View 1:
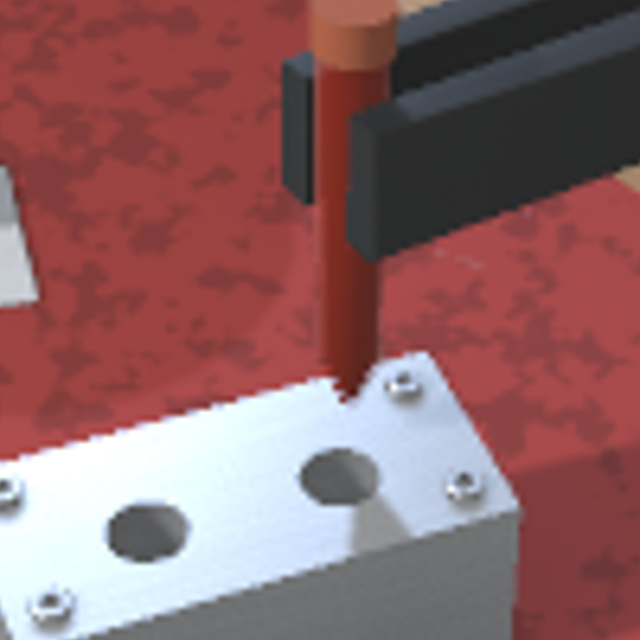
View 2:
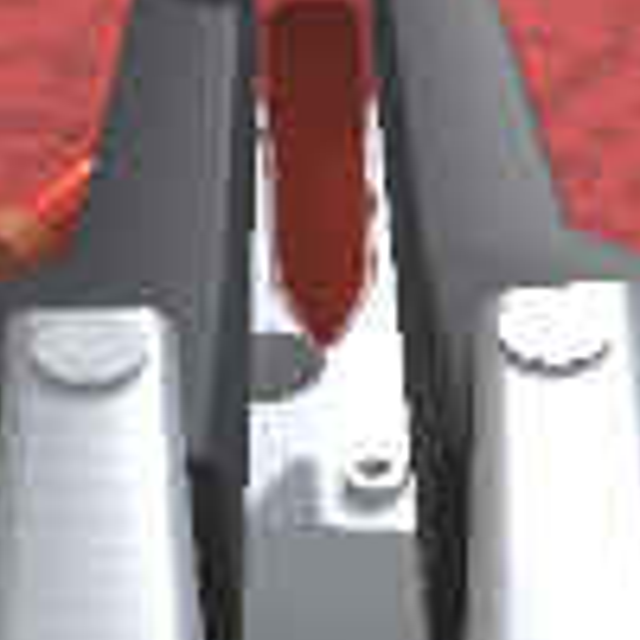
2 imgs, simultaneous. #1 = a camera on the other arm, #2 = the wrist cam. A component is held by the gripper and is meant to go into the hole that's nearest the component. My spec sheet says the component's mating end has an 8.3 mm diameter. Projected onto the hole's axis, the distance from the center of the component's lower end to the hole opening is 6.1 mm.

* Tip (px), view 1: (349, 401)
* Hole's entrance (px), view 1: (339, 477)
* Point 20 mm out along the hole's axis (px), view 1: (340, 364)
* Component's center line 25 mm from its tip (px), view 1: (351, 245)
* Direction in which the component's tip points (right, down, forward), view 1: [-0.11, 0.78, 0.62]
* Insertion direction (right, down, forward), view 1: [-0.11, 0.72, 0.68]
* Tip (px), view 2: (325, 346)
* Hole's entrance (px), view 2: (263, 366)
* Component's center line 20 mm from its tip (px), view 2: (318, 159)
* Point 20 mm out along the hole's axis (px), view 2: (237, 186)
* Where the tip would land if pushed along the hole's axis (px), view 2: (331, 399)
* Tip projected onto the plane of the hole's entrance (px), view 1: (349, 434)

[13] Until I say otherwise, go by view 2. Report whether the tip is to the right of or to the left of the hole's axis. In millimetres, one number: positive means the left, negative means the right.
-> -5.2

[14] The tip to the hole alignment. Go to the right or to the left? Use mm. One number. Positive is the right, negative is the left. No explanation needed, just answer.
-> -5.2

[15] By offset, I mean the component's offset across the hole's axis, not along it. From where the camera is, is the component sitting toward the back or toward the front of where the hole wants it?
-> front

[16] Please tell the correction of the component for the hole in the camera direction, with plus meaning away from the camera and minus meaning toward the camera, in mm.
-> +5.7 mm

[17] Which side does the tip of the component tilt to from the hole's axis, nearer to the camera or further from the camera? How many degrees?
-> Further, 3 degrees

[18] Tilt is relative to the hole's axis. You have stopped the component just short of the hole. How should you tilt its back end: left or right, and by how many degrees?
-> Left, 3°

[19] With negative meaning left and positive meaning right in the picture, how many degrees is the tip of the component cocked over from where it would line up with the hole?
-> -3°

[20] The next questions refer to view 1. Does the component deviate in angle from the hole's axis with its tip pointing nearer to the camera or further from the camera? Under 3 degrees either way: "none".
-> Nearer

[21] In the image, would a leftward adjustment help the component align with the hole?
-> Yes

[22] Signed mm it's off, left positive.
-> -1.1 mm
